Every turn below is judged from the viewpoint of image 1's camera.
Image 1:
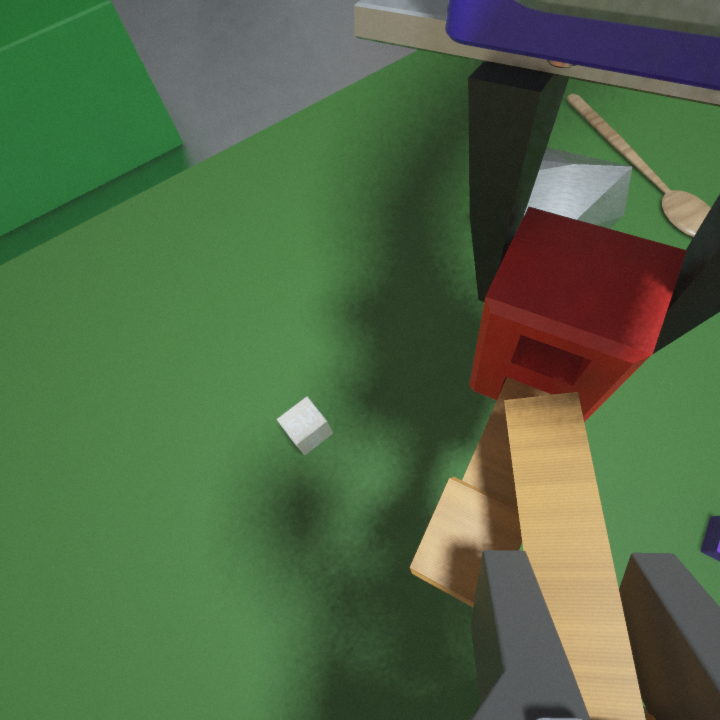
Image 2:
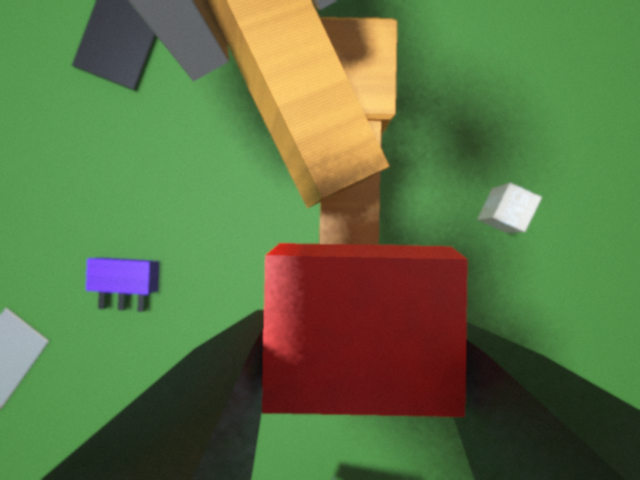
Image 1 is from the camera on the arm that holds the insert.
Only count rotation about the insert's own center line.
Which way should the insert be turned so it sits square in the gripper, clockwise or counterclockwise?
Clockwise

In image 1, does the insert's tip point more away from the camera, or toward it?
Away
